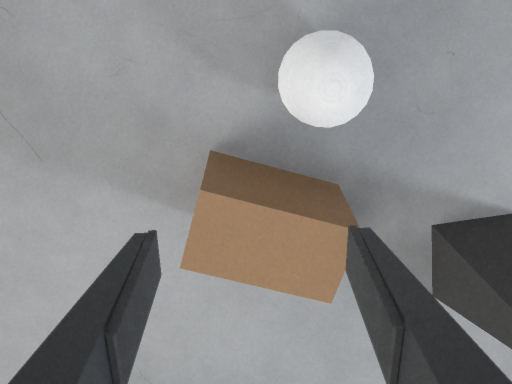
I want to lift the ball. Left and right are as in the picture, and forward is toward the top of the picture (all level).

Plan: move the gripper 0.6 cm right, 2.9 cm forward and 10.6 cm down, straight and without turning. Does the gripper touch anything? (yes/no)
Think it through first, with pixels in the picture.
Path of the gripper's tip: [253, 250] to [264, 77]
Height above the table: 11.4 cm to 0.8 cm
After 7.7 cm, a finger hits the ball at [329, 93].
Answer: yes

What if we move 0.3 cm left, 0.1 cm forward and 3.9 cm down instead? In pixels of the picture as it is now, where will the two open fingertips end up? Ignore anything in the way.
[169, 192] and [314, 189]

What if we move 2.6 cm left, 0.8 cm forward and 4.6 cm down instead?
[105, 167] and [246, 164]
